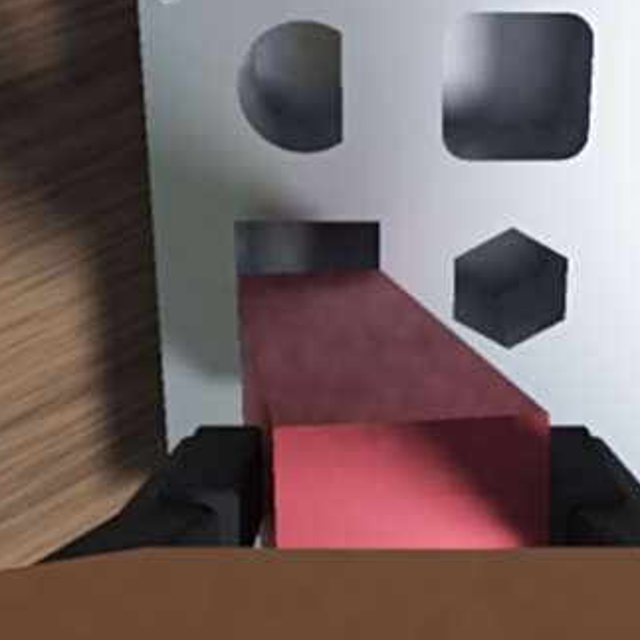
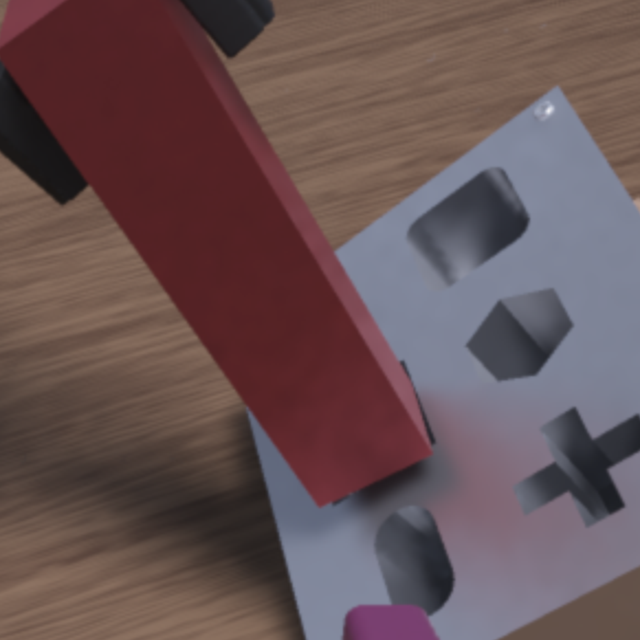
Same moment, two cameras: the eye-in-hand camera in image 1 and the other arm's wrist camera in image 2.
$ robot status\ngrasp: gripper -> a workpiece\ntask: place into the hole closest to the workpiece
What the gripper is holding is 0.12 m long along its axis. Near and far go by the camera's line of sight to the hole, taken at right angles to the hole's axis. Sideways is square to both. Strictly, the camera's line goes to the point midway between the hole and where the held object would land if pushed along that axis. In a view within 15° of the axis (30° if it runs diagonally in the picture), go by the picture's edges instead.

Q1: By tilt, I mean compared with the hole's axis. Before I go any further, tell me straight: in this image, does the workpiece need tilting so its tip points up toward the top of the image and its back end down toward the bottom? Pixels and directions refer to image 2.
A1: Yes

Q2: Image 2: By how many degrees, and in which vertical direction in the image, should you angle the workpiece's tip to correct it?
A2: 12° up

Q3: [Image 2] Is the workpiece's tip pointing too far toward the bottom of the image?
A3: Yes

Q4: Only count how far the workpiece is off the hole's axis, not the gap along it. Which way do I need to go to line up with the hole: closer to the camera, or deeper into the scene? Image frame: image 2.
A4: Deeper into the scene.

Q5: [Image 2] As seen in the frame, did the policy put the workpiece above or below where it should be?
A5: Below
